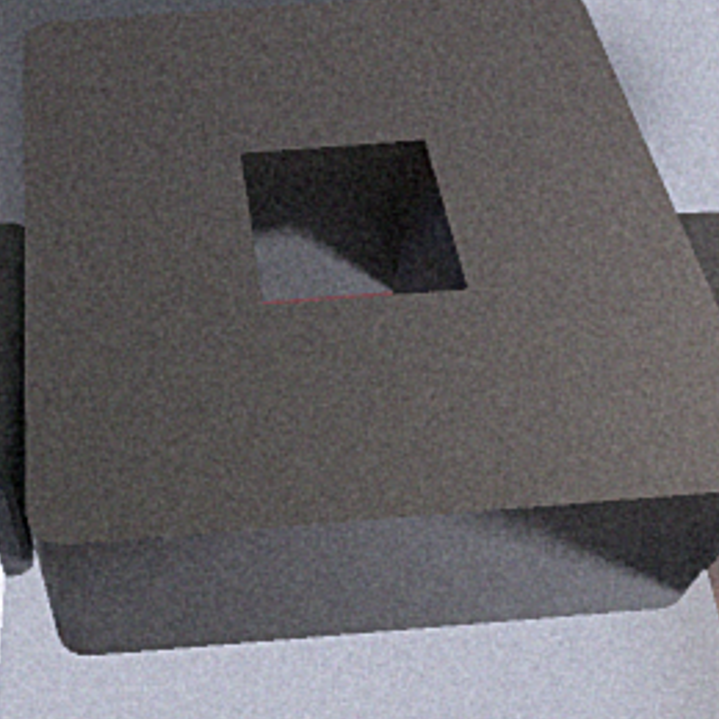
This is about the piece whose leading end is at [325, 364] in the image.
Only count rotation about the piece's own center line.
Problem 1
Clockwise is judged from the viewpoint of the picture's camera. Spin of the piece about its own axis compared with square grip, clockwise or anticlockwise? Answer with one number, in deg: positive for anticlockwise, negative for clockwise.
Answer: 4
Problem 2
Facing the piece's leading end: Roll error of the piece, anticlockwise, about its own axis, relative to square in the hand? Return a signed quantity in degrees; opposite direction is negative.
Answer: -4
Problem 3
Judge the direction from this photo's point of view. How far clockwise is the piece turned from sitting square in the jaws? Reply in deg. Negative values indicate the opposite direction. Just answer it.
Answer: -4
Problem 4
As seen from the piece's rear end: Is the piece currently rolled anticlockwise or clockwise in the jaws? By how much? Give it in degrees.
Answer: 4° anticlockwise
